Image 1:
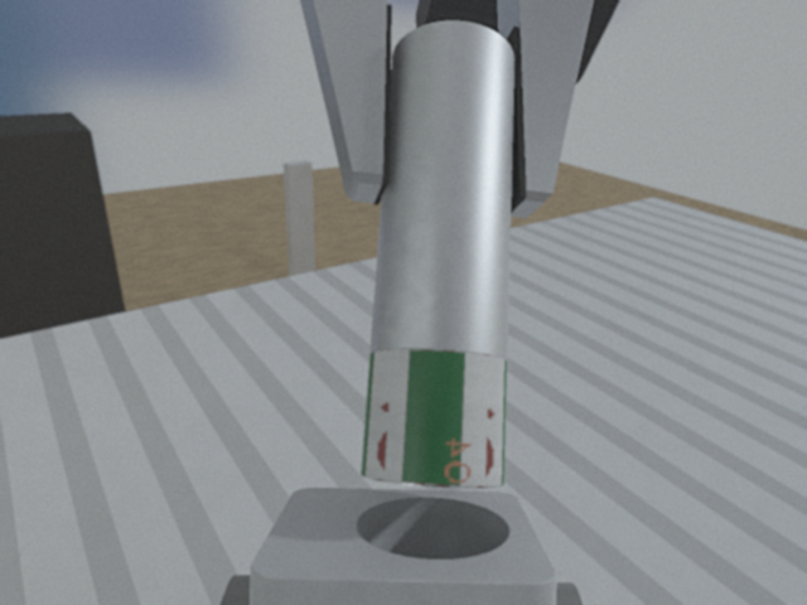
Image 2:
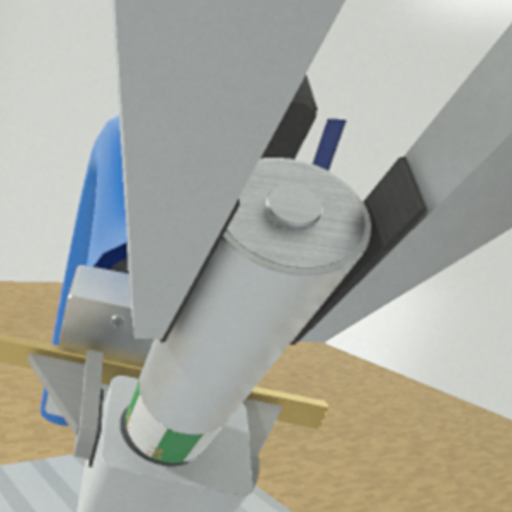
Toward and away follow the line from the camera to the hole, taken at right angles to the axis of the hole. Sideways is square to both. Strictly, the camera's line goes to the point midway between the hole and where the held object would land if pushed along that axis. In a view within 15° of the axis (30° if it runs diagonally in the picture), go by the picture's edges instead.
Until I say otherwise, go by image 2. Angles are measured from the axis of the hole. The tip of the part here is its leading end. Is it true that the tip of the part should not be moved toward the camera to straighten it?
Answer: No
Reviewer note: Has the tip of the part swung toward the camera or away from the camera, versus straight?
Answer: The tip has swung 14° away from the camera.
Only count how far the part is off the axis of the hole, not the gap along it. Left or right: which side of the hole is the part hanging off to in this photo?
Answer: right
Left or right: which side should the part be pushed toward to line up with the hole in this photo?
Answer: left
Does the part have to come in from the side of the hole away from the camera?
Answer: No
